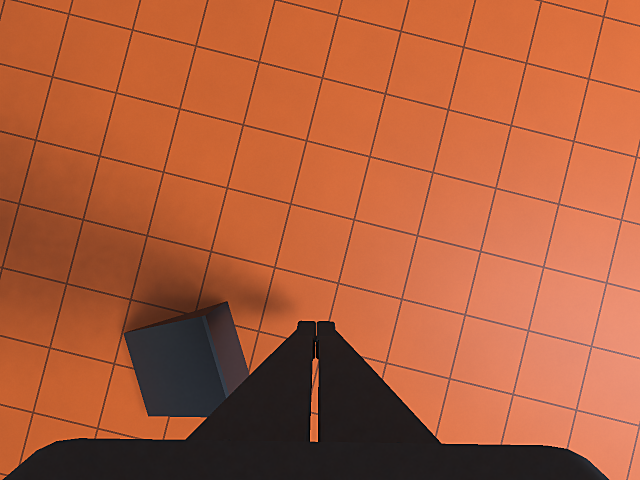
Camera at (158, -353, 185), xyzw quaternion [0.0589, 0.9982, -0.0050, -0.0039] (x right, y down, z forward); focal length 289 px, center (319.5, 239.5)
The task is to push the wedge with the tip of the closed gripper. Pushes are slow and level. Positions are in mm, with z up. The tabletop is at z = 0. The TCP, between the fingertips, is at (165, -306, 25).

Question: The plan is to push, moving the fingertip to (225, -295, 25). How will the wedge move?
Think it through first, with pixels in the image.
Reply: The push goes from (316, 330) to (210, 362).
In the image, it goes mostly left.
The center of mass is at (195, 360). Projected to the push's height, it's at (185, 370).
The push's line passes through the center of mass.
Pushing left, through the center of mass, slides it with almost no turn.
Answer: It slides along with almost no turn.

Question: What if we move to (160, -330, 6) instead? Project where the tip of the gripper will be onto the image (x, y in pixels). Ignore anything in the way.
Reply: (319, 281)

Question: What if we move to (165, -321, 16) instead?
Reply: (313, 299)
